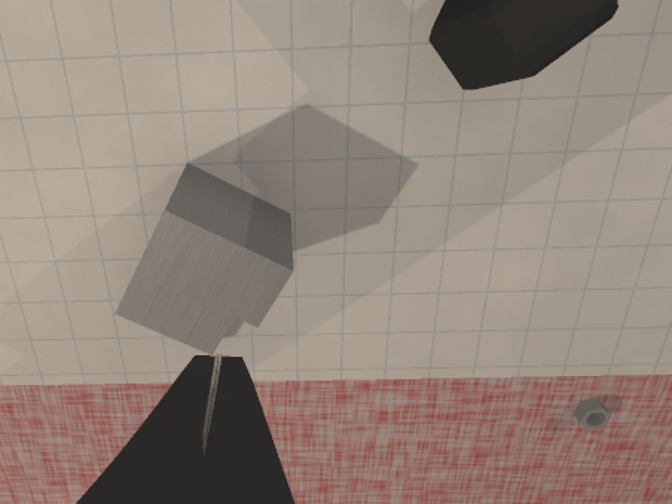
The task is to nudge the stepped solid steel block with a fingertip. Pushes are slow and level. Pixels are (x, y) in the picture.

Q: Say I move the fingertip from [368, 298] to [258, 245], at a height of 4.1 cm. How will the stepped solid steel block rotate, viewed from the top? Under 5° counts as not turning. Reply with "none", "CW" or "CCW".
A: CCW

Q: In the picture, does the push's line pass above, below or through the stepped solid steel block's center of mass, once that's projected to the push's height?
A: Above it

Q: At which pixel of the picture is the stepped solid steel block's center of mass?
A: [210, 255]

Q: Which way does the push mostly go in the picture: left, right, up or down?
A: left
